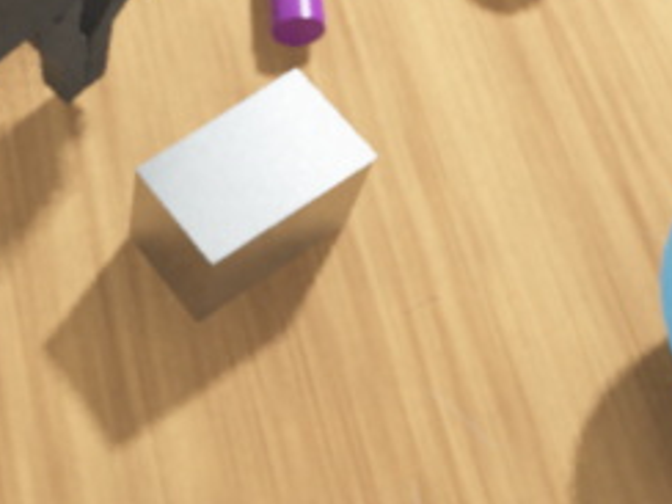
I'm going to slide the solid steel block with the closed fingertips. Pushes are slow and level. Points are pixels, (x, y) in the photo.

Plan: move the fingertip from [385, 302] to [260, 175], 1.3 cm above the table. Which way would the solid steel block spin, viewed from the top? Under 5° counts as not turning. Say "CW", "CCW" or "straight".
CCW
